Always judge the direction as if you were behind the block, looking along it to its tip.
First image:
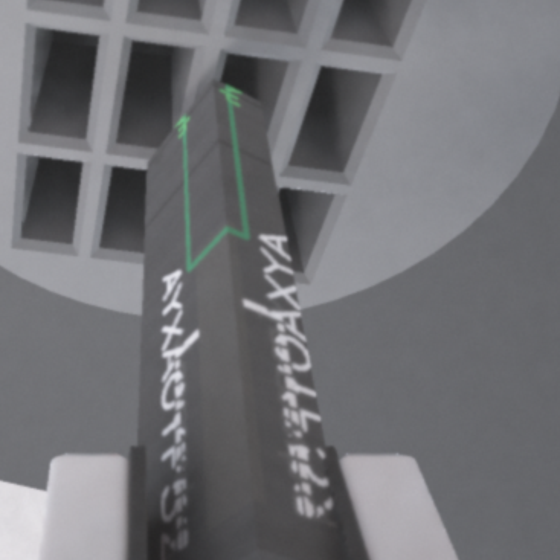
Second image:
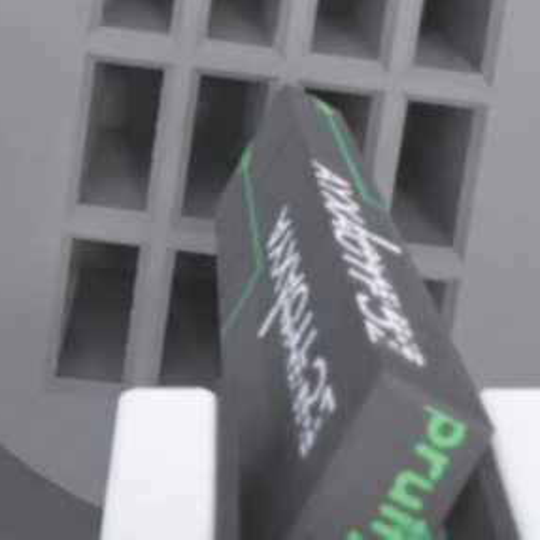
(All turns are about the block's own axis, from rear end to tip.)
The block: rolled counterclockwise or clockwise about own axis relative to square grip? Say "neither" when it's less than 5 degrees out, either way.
clockwise
